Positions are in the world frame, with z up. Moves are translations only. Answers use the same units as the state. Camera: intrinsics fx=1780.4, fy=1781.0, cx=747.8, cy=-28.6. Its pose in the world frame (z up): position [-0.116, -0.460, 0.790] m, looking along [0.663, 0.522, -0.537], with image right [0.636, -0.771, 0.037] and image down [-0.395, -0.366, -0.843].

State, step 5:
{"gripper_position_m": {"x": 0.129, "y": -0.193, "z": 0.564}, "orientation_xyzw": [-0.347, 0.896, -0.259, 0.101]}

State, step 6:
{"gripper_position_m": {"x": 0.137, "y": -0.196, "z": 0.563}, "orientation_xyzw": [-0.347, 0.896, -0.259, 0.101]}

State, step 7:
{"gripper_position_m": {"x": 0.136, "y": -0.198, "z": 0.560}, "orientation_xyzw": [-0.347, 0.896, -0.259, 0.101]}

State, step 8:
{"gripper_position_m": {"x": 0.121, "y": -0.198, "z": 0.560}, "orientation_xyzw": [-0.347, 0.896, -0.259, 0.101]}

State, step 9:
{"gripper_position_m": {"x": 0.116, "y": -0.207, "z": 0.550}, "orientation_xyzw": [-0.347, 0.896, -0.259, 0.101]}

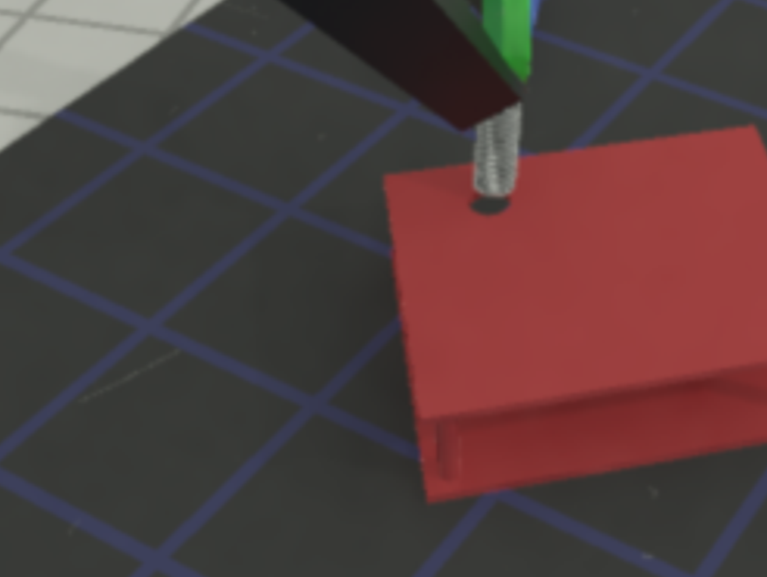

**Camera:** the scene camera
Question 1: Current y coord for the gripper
-0.207
